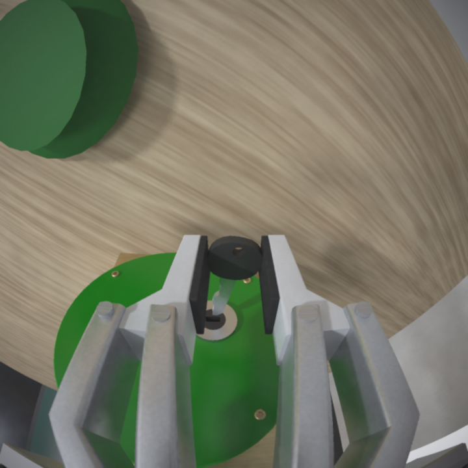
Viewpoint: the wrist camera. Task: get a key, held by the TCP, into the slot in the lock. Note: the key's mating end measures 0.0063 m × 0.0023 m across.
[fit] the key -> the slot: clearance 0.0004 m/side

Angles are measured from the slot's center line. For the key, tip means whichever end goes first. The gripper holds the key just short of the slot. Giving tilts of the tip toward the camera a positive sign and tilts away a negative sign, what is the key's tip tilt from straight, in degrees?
-6°

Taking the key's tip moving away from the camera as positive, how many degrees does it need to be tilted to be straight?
-6°

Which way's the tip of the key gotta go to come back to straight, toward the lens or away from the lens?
Toward

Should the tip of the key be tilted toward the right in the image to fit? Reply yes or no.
yes

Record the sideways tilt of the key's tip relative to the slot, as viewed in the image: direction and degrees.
Left, 10°

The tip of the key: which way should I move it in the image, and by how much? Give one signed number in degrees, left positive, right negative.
-10°

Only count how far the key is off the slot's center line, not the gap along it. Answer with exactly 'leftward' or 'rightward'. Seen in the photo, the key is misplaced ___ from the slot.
rightward

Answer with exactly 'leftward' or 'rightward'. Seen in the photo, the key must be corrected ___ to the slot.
leftward
